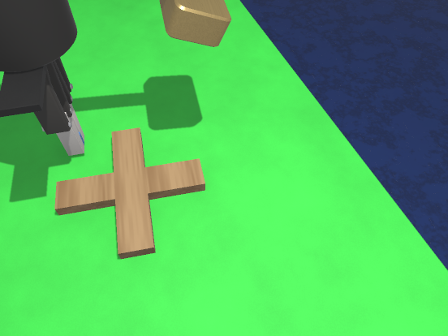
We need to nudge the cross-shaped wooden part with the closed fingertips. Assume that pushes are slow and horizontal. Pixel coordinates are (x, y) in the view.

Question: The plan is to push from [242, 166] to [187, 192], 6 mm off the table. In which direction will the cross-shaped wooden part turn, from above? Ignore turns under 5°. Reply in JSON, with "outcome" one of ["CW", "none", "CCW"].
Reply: {"outcome": "CW"}
